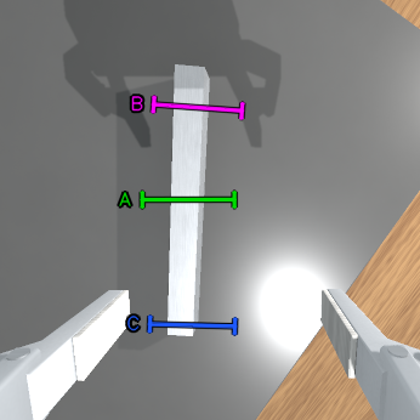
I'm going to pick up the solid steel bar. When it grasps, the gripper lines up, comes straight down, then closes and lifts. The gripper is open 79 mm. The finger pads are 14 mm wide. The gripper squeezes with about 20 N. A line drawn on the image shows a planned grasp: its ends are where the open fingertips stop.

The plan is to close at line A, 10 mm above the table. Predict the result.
It's held firmly, and lifts cleanly.
